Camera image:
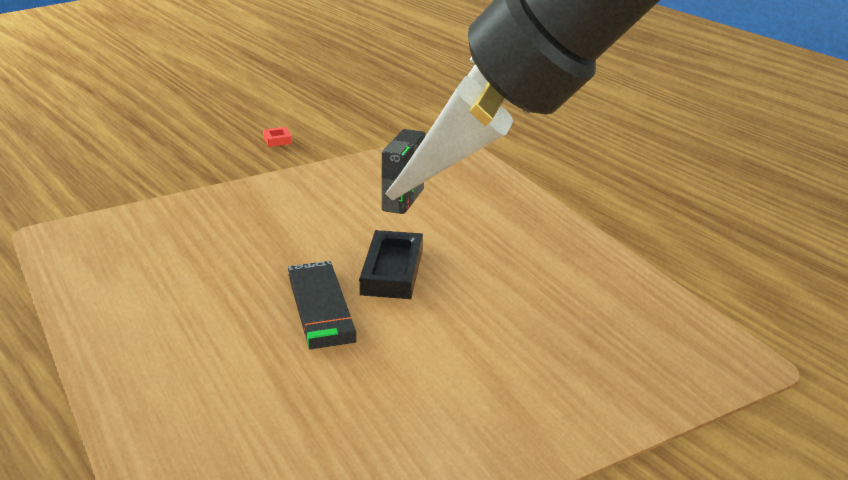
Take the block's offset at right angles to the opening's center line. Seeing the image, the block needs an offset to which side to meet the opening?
The left
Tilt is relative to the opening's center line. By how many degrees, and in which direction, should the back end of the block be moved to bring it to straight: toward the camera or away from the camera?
4°, toward the camera
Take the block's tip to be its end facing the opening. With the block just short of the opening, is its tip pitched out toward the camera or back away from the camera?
Out toward the camera
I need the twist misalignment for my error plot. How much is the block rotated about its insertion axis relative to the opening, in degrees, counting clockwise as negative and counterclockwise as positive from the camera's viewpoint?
-10°
